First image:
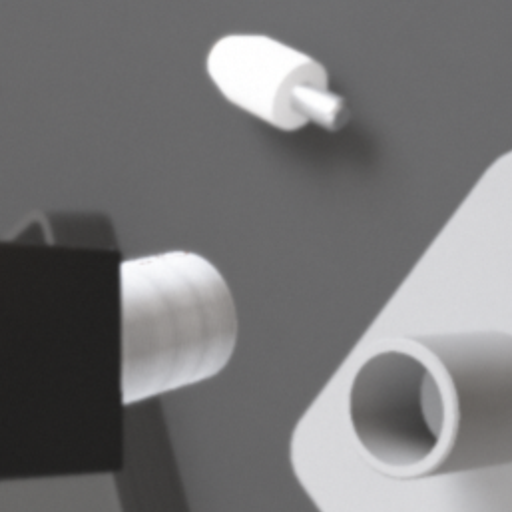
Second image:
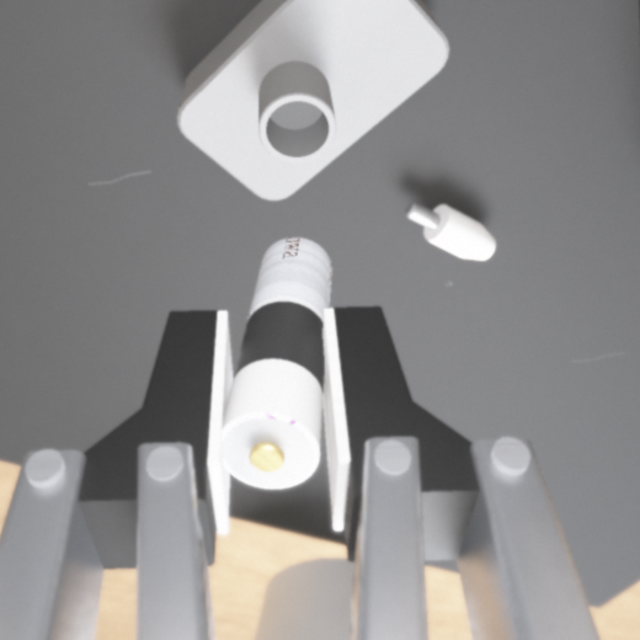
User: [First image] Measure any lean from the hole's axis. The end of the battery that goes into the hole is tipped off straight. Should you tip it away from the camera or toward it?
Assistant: toward
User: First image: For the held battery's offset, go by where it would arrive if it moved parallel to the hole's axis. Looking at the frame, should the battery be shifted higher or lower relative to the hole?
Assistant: Lower
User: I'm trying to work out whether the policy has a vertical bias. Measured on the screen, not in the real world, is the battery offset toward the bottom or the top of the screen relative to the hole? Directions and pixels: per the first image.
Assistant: Top
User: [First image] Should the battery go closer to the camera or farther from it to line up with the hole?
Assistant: Farther
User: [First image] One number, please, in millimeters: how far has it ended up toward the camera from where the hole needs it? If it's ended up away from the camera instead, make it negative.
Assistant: +2.3 mm
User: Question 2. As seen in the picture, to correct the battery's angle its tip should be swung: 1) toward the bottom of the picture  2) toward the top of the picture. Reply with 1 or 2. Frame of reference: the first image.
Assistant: 1
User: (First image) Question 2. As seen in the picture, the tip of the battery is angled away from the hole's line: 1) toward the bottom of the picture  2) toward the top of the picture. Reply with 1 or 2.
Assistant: 2
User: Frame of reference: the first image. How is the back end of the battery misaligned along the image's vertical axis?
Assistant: Tilted down
